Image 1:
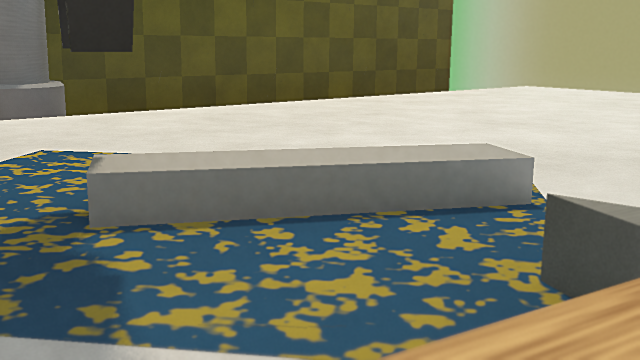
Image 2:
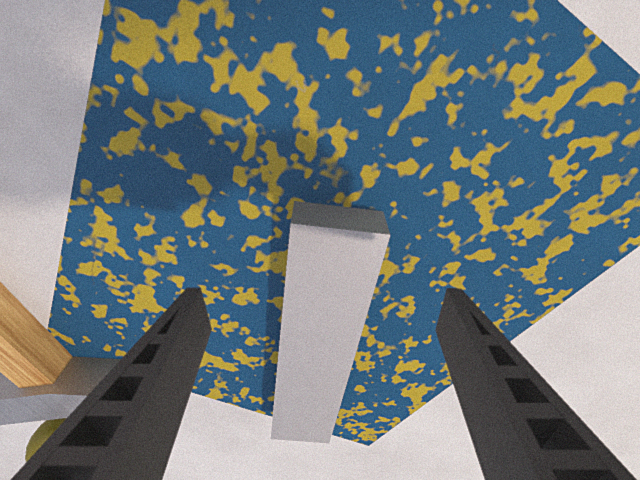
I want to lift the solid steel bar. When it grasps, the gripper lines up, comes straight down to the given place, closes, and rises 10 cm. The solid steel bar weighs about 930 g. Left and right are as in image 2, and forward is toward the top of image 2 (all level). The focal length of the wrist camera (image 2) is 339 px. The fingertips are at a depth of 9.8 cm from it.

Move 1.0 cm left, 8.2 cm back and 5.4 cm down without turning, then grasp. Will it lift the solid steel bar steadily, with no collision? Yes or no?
Yes

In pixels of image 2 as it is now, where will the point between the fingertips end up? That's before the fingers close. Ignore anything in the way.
(304, 343)

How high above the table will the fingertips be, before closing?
0.5 cm

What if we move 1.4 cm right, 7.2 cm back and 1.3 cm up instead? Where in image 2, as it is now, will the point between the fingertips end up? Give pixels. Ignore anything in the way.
(358, 471)

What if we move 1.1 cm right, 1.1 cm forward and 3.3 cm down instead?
(353, 219)

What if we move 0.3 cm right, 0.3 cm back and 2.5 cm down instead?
(332, 264)
